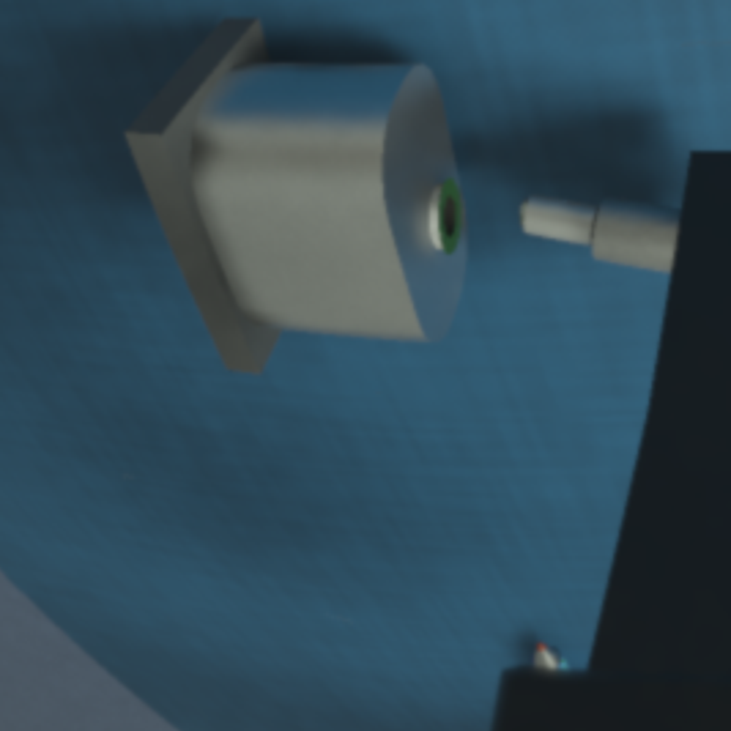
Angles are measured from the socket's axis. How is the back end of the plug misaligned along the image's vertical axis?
Tilted down

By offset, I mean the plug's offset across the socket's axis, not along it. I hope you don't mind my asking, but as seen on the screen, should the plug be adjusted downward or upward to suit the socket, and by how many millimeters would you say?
Downward, 0.9 mm

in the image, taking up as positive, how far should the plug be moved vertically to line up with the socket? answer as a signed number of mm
-0.9 mm
